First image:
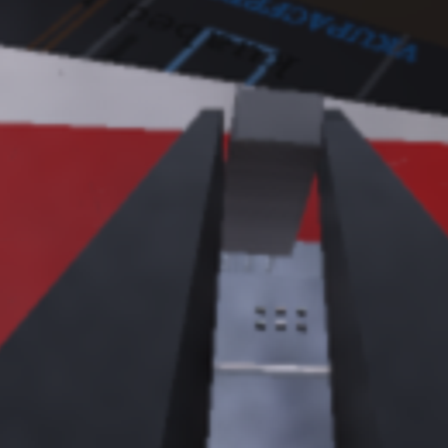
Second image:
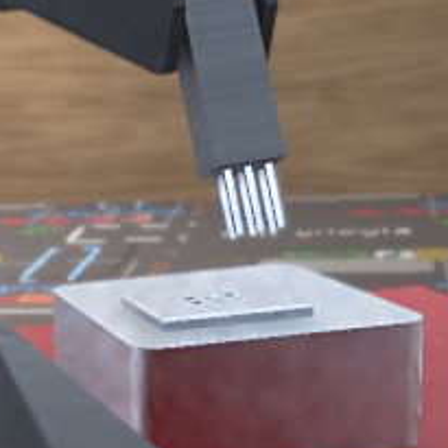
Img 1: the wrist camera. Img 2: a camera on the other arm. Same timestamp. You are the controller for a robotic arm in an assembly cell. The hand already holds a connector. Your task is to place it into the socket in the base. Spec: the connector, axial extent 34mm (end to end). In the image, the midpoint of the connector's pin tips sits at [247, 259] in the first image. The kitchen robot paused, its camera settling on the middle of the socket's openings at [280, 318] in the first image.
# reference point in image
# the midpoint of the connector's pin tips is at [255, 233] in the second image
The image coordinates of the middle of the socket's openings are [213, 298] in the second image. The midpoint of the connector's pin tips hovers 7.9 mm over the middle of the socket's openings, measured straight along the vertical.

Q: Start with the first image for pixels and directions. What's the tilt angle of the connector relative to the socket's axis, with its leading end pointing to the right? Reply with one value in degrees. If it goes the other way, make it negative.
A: -4
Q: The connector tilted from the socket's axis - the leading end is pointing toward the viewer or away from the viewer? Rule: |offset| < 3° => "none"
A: Away
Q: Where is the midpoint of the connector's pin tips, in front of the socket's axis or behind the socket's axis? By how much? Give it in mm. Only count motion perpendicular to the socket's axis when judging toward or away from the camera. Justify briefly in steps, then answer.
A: The first image: leading end at [247, 259], socket at [280, 318]
The second image: leading end at [255, 233], socket at [213, 298]
Let g be the gap along the axis, d the offset away from the first image's camera, and s the offset to the right in the first image
s ≈ -4.5 mm
In the first image it looks 6.8 mm out along the axis: 0.68 g + 0.74 d + 0.02 s = 6.8
In the second image it looks 7.7 mm out along the axis: 0.98 g - 0.2 d - 0.07 s = 7.7
Solving: g = 7.9 mm, d = 2.0 mm
Answer: 2.0 mm behind
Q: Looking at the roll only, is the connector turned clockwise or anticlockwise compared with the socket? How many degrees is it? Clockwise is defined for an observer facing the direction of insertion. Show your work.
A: Across its leading end, its midline runs from [223, 257] to [272, 260]
Matched to the socket, that would run from [223, 257] to [272, 260]
So it's rolled about 0°
Answer: 0°
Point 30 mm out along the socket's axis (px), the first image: [297, 128]
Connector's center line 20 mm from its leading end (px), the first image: [265, 182]
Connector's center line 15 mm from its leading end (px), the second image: [230, 112]
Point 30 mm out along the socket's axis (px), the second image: [211, 46]
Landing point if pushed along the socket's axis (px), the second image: [255, 298]
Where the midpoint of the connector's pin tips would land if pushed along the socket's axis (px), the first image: [245, 304]
